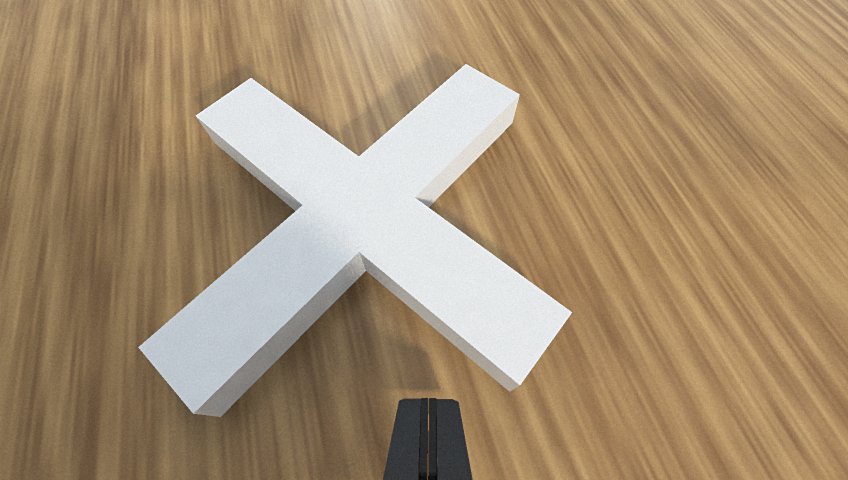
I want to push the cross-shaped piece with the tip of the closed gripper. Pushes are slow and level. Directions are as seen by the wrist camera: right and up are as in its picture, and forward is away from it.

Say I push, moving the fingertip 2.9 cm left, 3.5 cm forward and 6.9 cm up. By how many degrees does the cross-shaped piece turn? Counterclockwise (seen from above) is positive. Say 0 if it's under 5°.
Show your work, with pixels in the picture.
The push goes from [428, 405] to [351, 185].
In the picture, it goes mostly up.
The center of mass is at [362, 213].
The push's line passes through the center of mass.
Pushing up, through the center of mass, slides it with almost no turn.
Answer: 0

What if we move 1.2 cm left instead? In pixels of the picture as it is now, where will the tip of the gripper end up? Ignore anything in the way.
[387, 405]

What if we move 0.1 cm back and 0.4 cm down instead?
[428, 419]
